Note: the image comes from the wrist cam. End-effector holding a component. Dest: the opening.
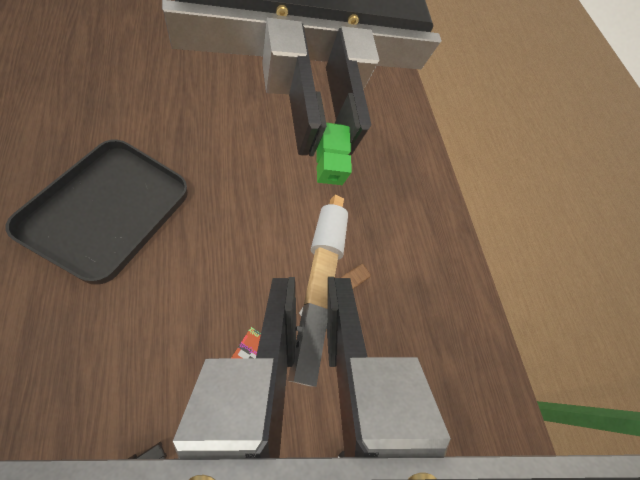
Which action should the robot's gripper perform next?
Tilt the component's back end 10° to the right and 13° further from the camera, pivoting on its leading end. Twist it 12° anticlockwise, as seen from its back end. Shift the component 0.0012 m to the left and 0.0007 m nearer to the camera. Then guide it straight in.
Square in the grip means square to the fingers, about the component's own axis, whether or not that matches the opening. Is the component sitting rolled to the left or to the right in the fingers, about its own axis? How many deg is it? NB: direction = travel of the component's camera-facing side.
Hard to tell from this view: probably between 2° right and 49° right. A closer look or another angle would help.
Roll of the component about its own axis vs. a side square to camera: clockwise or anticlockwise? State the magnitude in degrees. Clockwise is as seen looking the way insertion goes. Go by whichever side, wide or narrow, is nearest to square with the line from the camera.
Hard to tell from this view: probably between 39° clockwise and 8° anticlockwise. I'd look again from closer, or from another side.
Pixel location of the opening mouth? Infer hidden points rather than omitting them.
(333, 177)
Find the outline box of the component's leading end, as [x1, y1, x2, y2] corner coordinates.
[330, 194, 344, 203]
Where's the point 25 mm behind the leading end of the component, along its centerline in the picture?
(327, 252)
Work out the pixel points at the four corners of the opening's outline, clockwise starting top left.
(330, 174), (340, 175), (337, 180), (326, 179)
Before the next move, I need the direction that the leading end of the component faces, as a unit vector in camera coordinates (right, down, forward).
[0.19, -0.86, 0.48]
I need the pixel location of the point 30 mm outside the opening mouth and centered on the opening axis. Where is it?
(335, 246)
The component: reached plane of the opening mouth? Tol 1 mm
No
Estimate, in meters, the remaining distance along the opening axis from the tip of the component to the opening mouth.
0.0094 m
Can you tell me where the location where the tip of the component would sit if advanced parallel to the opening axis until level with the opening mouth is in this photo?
(336, 178)
